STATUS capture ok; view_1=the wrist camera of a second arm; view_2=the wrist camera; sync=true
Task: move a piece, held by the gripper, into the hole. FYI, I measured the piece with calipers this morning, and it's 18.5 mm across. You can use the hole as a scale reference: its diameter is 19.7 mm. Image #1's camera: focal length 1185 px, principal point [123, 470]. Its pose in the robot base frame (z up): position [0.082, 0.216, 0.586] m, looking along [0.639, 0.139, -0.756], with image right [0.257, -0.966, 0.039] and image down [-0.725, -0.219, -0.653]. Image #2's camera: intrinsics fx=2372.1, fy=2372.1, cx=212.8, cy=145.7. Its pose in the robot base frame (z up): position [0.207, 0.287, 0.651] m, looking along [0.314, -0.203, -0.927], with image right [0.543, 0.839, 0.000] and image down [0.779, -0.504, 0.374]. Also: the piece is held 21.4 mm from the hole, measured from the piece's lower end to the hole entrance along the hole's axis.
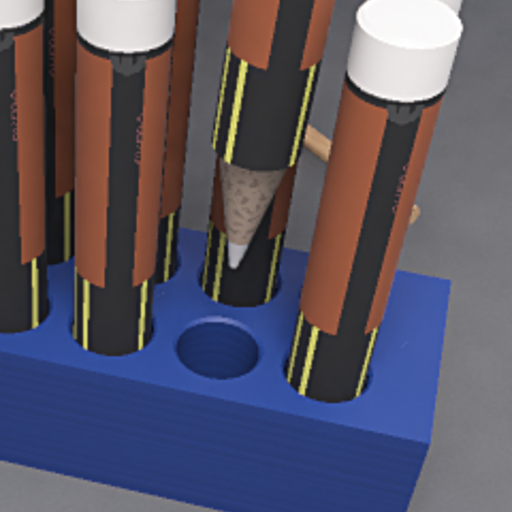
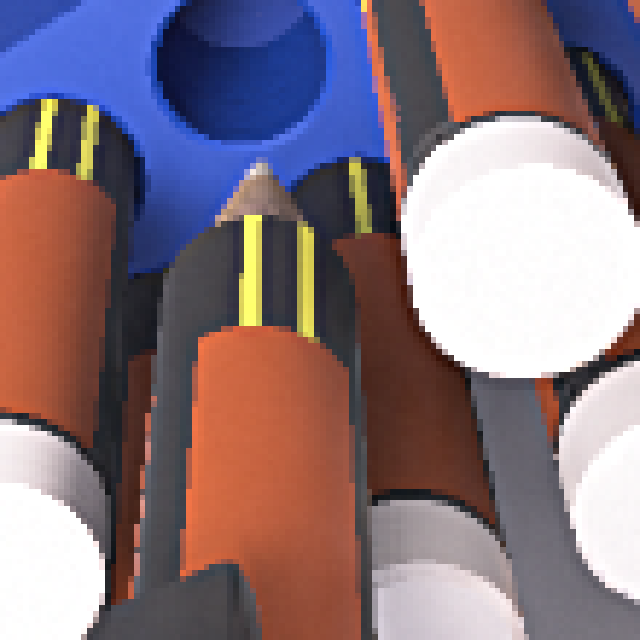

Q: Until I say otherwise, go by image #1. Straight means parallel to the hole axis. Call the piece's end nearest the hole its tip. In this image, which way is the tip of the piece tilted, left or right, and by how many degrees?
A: Left, 2 degrees

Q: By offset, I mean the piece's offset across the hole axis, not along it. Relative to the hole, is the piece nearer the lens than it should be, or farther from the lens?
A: Farther

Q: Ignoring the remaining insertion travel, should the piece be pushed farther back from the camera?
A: No.

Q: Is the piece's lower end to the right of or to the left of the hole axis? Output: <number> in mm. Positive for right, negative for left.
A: 1
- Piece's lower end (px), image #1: [233, 265]
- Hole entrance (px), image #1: [218, 347]
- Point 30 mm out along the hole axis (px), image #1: [232, 245]
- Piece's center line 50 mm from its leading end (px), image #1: [272, 61]
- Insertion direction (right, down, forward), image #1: [-0.04, 0.65, 0.76]
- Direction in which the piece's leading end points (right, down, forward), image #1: [-0.08, 0.65, 0.76]
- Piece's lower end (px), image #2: [261, 168]
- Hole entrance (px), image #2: [241, 67]
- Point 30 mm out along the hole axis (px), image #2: [245, 166]
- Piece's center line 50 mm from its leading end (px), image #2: [256, 400]
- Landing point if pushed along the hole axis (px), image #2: [258, 97]
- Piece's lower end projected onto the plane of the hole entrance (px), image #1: [223, 335]

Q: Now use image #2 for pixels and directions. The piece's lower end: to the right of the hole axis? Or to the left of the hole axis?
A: Right

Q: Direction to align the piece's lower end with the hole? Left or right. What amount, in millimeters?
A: Left, 2 mm
